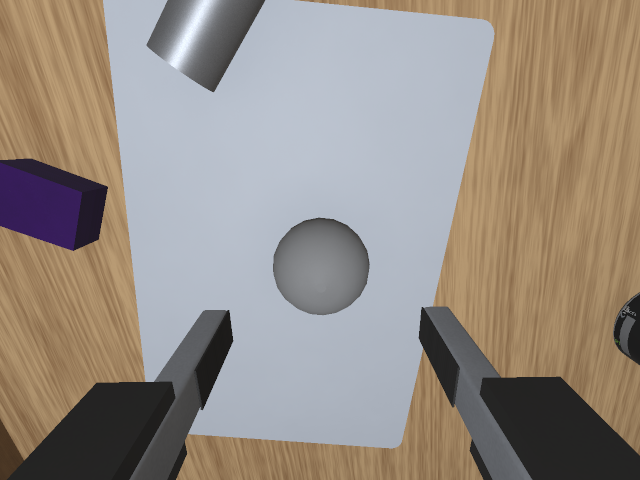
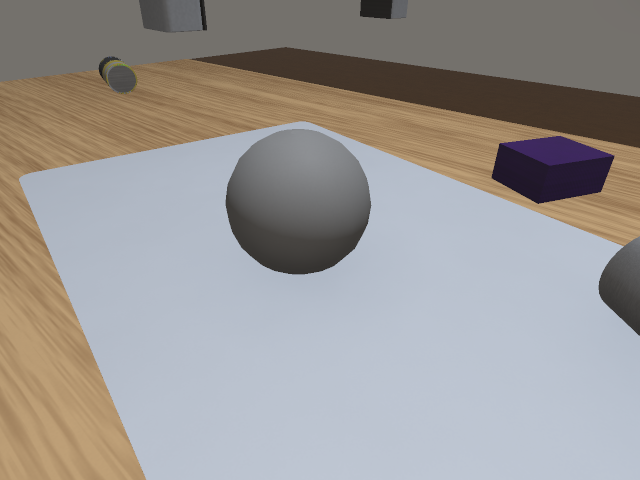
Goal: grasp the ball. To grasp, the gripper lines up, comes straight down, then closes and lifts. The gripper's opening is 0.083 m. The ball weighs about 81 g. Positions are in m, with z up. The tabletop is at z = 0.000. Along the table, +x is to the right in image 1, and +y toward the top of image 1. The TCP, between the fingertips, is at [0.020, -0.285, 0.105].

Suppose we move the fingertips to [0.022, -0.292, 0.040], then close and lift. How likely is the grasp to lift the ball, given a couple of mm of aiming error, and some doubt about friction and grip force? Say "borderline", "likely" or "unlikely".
likely

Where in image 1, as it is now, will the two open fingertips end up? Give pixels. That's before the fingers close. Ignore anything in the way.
[263, 276] and [391, 274]

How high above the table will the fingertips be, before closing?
0.040 m
